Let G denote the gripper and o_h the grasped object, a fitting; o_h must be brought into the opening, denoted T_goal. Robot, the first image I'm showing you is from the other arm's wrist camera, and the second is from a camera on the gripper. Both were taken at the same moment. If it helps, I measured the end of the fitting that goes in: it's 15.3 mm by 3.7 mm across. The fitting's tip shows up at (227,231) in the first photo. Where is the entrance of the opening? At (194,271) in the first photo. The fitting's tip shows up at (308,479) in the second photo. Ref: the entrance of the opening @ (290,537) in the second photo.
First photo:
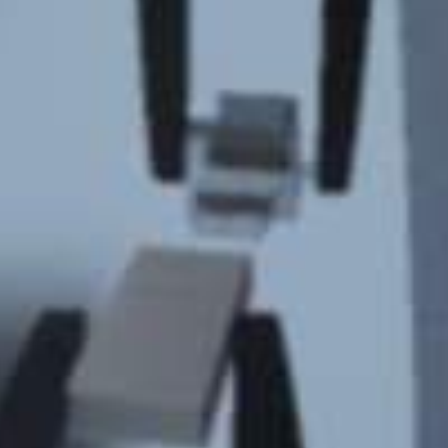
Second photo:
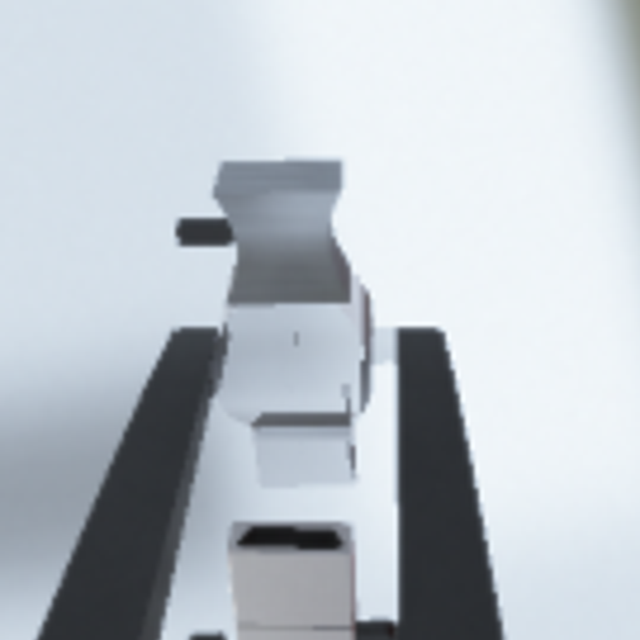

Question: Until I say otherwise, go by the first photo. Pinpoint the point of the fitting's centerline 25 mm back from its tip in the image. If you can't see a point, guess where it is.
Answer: (242,171)
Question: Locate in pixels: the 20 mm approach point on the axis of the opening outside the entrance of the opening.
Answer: (213,223)
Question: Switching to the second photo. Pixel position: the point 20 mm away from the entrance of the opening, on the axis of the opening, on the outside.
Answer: (284,439)
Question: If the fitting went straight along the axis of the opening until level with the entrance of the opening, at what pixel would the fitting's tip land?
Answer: (312,544)
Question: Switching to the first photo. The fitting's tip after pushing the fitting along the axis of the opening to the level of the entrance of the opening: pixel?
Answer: (215,264)
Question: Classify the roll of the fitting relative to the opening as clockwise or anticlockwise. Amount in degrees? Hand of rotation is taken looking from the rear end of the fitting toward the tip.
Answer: Anticlockwise, 1 deg
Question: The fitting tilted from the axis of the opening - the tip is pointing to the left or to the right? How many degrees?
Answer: Right, 3 deg
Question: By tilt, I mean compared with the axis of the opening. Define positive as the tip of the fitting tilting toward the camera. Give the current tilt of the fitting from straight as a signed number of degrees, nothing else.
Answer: -2
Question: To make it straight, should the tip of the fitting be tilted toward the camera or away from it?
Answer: The tip should be tilted 2° toward the camera.
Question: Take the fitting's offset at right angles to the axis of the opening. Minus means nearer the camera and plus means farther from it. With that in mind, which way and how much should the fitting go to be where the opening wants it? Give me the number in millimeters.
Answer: +2.9 mm
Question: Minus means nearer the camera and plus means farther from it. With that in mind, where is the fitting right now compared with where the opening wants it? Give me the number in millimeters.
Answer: -2.9 mm
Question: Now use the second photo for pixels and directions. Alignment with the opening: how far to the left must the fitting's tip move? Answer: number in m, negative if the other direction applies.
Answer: 0.0035
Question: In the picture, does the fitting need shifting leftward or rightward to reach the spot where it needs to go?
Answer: It needs shifting leftward.
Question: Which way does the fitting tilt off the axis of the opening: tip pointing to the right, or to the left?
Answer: Right
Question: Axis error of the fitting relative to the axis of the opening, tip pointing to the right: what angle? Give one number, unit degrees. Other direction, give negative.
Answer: 2
